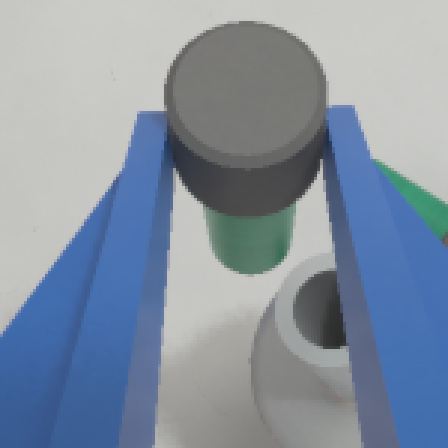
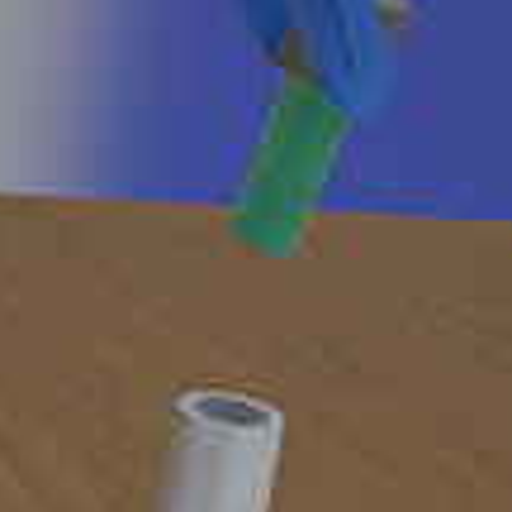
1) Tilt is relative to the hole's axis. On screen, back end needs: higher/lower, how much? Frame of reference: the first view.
Lower, 5°
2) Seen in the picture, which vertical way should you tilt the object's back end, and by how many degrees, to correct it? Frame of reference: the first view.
Down, 5°
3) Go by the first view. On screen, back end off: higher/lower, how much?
Higher, 5°
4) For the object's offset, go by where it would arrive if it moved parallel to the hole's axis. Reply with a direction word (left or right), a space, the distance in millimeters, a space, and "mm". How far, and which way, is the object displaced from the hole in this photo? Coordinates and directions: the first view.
left 6.7 mm
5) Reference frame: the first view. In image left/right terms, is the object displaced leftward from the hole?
Yes
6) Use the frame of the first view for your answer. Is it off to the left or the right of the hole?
left
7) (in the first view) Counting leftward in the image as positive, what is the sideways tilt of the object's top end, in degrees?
-11°
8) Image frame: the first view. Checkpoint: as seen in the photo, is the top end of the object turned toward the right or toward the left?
right
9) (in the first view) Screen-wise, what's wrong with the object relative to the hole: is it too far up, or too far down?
It's too far up on the screen.
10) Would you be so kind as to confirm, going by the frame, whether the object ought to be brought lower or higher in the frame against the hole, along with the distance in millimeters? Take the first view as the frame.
Lower, 4.4 mm
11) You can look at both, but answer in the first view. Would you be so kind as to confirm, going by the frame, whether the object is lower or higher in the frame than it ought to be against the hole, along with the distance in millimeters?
Higher, 4.4 mm
